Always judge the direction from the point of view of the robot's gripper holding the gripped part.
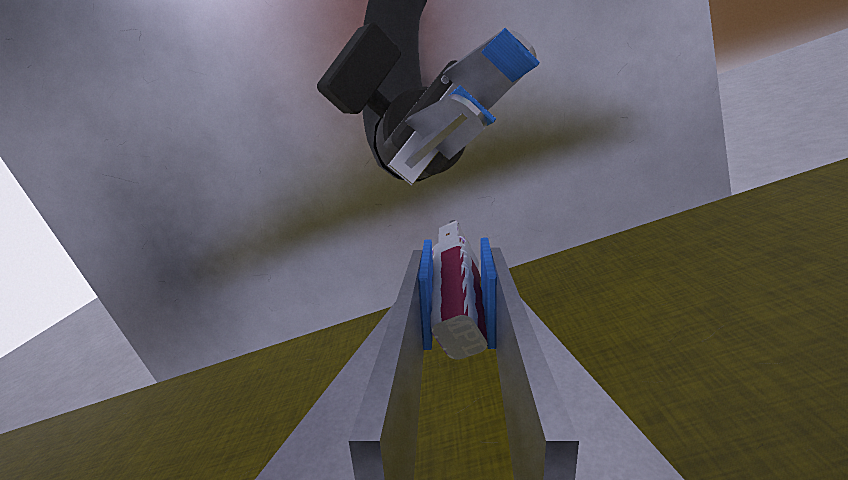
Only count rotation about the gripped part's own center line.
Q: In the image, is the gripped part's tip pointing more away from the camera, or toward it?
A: Away
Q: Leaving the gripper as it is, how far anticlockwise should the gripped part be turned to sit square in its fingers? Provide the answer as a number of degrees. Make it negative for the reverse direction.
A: -25
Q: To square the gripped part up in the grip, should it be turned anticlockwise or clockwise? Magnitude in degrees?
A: Clockwise, 25°
